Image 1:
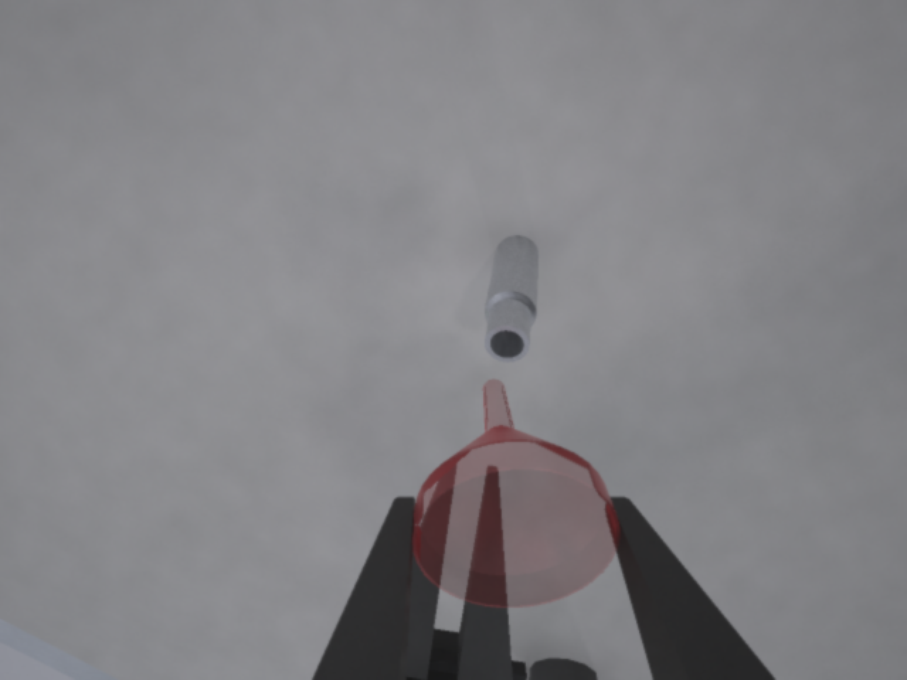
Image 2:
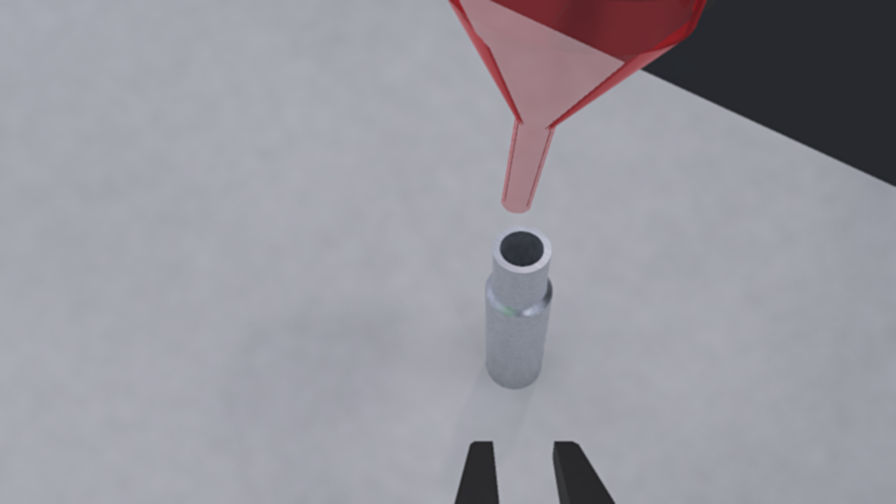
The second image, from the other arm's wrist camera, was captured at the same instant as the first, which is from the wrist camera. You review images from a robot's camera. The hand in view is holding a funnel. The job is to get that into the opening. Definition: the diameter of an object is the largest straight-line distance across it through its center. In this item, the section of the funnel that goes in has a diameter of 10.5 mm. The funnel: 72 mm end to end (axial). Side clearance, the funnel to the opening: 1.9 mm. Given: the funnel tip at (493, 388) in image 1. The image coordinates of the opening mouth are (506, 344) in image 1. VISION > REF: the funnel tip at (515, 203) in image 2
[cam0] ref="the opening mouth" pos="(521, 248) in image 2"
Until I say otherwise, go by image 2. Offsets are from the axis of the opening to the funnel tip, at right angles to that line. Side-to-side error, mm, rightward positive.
-2.6 mm

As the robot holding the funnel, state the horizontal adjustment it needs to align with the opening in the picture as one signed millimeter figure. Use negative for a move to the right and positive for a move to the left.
-2.6 mm

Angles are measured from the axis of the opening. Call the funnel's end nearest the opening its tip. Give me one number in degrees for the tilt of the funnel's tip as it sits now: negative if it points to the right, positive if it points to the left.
+8°

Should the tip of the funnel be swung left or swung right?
It should be swung right.

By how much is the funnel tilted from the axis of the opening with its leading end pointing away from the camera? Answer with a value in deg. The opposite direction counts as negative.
-8

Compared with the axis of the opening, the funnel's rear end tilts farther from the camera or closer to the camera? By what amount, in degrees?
8° farther

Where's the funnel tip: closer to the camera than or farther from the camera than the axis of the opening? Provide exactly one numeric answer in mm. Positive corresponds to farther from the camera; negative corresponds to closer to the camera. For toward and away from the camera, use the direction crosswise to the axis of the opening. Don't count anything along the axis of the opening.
-3.2

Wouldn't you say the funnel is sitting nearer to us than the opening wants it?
Yes
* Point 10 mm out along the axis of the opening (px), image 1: (505, 358)
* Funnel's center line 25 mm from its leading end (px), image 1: (499, 429)
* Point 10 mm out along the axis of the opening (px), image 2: (523, 229)
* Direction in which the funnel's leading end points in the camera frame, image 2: [-0.09, 0.67, 0.73]
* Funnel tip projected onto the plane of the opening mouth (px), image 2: (513, 256)
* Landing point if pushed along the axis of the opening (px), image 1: (498, 348)
